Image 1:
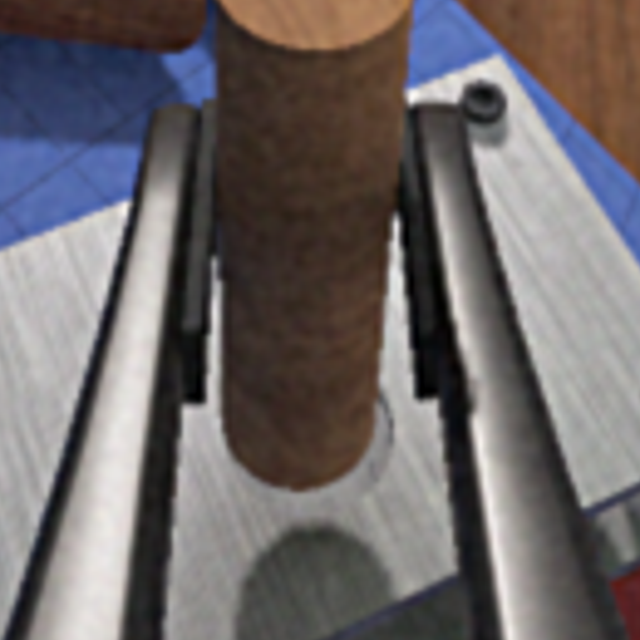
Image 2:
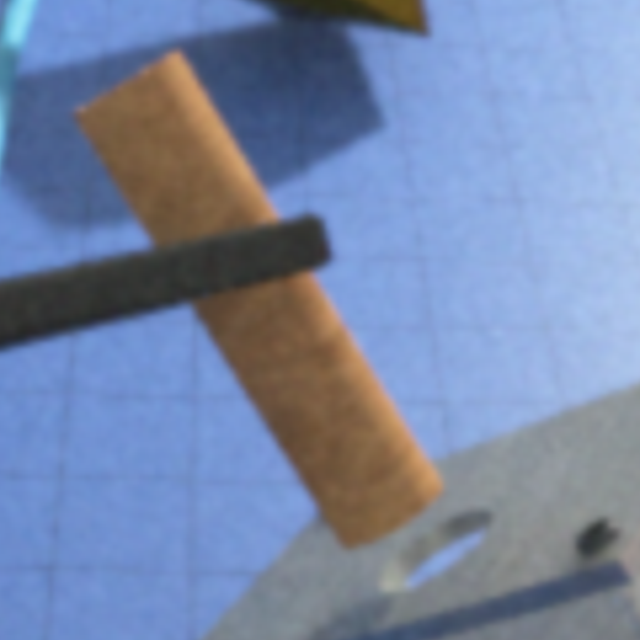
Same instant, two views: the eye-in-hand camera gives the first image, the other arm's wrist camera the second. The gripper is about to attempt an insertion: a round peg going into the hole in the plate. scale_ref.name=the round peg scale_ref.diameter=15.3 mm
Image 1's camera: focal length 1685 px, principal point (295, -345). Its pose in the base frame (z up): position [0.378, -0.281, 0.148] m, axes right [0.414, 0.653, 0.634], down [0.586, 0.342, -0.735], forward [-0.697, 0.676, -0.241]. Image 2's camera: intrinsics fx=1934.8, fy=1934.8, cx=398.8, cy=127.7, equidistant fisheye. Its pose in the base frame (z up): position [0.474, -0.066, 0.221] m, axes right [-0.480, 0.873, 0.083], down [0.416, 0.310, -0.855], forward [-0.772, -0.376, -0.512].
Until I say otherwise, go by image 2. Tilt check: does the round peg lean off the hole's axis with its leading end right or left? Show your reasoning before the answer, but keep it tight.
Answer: Leading end at (391, 514)
50 mm back along its center line: (185, 181)
If it were straight, that would be at (170, 191)
The difference has a component of 18.1 px right
At about 8.05 px/mm, that's 18.1 / 8.05 = 2.2 mm
Its rear end leans asin(2.2 / 50) = 3° that way, so its leading end points left
Answer: left
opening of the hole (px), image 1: (308, 429)
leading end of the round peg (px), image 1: (298, 413)
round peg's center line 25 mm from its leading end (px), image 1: (303, 268)
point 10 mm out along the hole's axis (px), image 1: (308, 381)
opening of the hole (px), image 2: (435, 549)
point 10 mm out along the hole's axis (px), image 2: (393, 488)
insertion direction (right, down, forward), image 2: [0.55, 0.83, 0.11]
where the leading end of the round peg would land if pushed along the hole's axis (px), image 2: (422, 558)
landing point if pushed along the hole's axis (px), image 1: (298, 447)
